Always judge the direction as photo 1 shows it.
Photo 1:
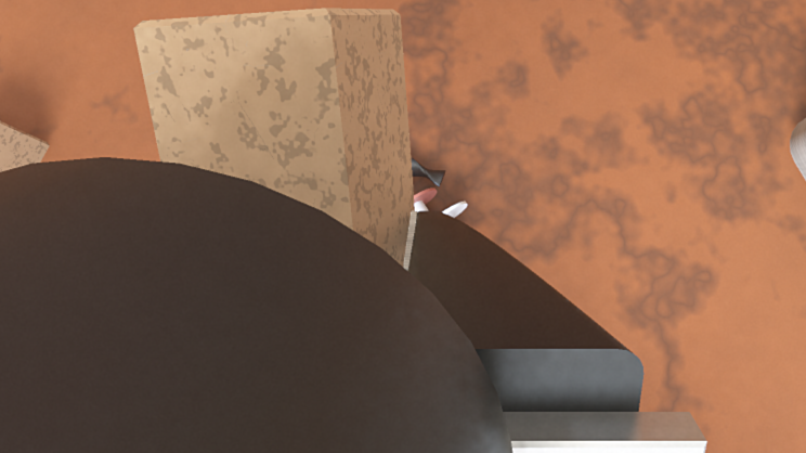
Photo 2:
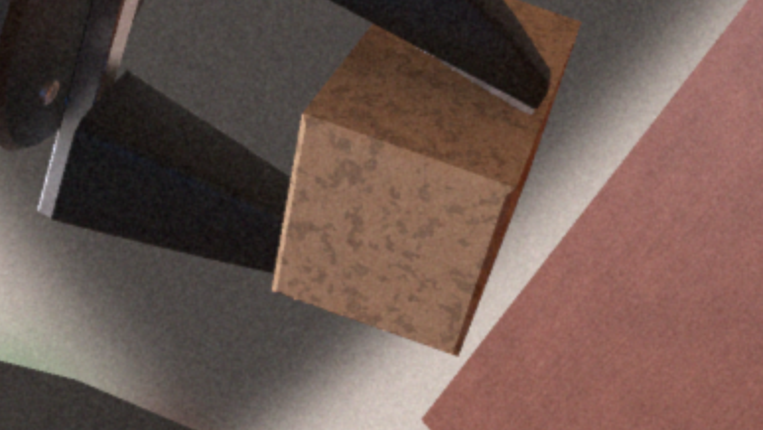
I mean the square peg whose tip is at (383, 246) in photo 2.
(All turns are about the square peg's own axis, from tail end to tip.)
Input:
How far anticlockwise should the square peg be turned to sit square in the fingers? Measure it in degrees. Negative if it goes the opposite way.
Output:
14
